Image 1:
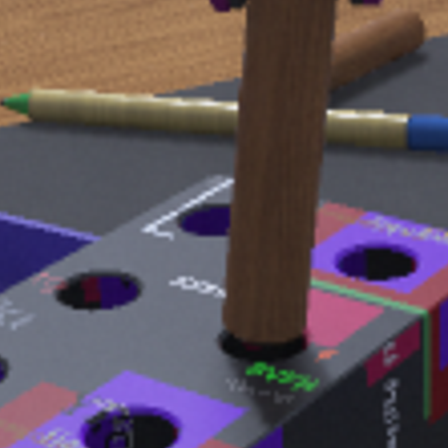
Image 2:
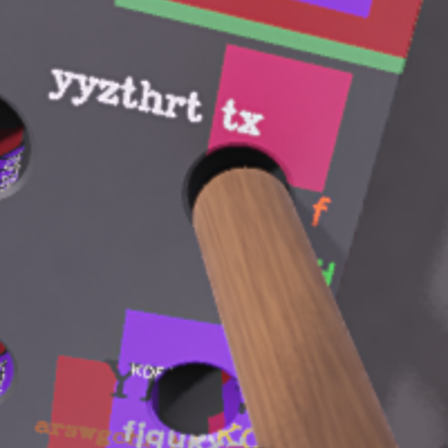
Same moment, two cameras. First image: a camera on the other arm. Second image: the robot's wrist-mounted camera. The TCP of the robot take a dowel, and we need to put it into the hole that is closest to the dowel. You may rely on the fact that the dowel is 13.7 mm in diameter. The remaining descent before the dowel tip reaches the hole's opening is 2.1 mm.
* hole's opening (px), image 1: [264, 339]
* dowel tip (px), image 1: [263, 330]
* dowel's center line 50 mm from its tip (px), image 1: [289, 39]
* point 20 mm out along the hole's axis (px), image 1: [260, 225]
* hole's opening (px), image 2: [239, 197]
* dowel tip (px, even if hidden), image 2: [241, 211]
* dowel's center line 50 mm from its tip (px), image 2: [319, 427]
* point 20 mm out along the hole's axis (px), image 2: [246, 270]
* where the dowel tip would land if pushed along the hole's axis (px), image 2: [241, 204]
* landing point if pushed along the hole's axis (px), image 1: [263, 342]
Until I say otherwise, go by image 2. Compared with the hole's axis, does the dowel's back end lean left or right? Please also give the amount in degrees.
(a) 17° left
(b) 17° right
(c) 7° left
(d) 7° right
d
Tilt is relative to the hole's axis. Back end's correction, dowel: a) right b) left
b
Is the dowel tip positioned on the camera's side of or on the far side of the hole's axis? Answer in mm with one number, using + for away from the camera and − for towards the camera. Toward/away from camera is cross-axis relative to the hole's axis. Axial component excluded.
1
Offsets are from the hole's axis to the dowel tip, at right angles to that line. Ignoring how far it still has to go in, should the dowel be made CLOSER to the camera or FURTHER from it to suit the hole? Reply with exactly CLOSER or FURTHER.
CLOSER
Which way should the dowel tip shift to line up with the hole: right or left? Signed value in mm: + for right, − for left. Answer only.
0
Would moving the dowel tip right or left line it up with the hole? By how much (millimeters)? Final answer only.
0 mm
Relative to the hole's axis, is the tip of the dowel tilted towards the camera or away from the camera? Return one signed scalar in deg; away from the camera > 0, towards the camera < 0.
0
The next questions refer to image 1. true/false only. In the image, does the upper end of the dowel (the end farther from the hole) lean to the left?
false
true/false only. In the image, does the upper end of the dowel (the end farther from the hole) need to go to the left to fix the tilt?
true
